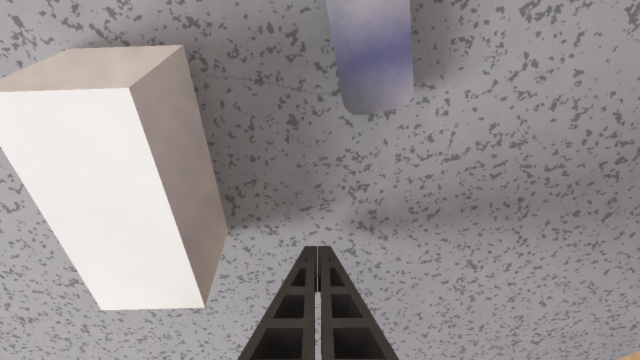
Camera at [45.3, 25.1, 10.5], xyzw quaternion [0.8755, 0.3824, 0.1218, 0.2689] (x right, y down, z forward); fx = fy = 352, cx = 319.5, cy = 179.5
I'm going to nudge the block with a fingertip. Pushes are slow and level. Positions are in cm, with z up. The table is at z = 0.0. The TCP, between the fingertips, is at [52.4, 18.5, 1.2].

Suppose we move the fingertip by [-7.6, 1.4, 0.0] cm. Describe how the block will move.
It slides, and turns counterclockwise by about 20° (seen from above).

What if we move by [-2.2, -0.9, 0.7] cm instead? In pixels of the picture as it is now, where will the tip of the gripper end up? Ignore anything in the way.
[255, 248]

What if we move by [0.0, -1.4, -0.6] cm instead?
[292, 259]

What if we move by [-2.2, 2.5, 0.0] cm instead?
[329, 179]
